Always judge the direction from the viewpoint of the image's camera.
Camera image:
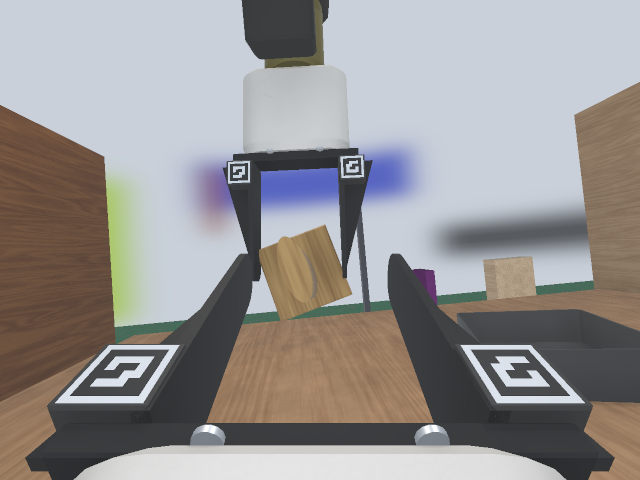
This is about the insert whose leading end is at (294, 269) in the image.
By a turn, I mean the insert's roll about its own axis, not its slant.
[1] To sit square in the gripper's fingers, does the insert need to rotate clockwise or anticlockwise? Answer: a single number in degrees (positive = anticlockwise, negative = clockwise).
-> -19.0
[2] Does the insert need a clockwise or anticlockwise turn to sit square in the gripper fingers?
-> Clockwise
